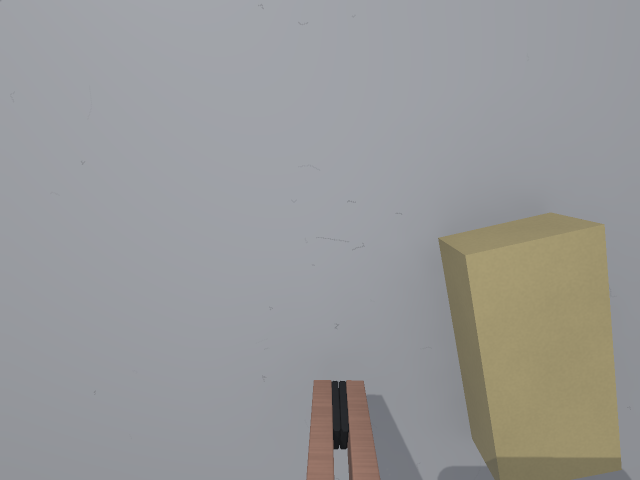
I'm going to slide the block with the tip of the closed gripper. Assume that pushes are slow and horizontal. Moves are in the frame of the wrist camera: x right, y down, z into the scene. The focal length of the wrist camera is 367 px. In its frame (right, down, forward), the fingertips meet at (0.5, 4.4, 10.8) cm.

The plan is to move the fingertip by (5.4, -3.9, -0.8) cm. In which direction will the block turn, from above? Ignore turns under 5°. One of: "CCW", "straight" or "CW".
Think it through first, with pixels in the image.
The push goes from (338, 390) to (539, 260).
In the image, it goes mostly right.
The center of mass is at (526, 350).
The push's line passes above the center of mass.
Pushing right, above the center of mass, turns it clockwise.
Answer: CW
